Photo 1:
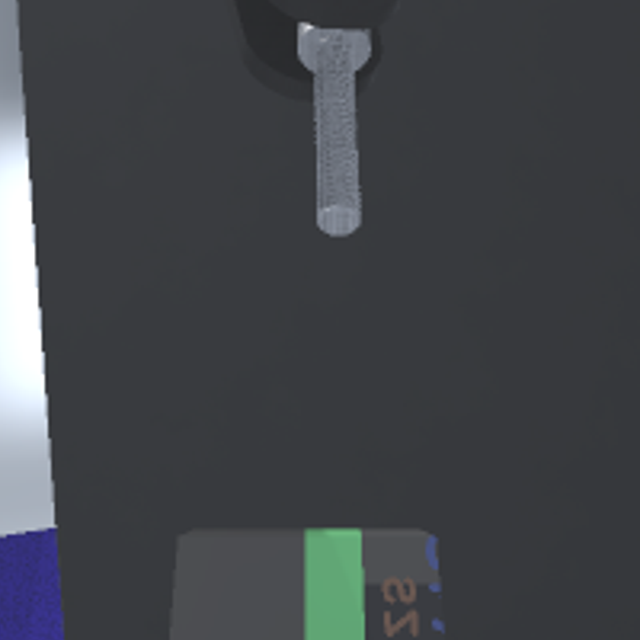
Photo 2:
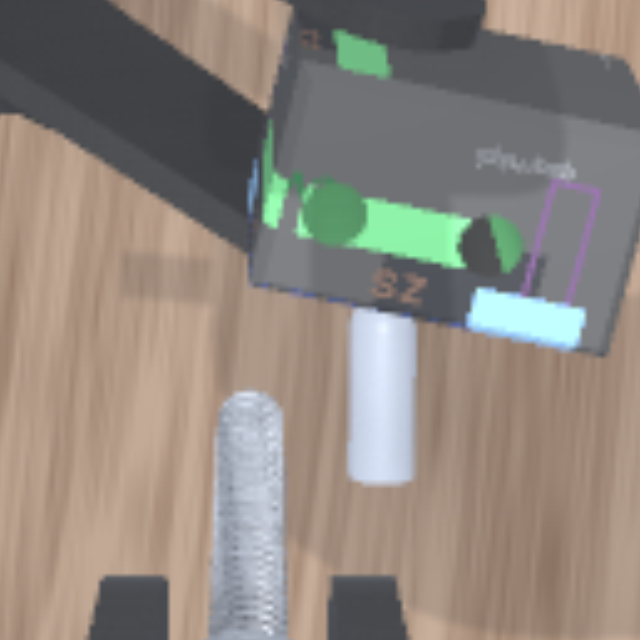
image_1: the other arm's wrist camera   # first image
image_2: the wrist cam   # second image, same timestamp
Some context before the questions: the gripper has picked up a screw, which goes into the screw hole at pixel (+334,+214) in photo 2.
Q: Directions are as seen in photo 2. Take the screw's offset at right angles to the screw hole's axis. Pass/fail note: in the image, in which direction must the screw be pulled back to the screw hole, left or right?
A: Right
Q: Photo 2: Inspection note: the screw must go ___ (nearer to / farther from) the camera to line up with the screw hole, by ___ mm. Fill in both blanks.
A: Farther from, 0.8 mm
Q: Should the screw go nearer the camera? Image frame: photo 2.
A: No
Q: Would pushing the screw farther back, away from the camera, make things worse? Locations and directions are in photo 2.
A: No
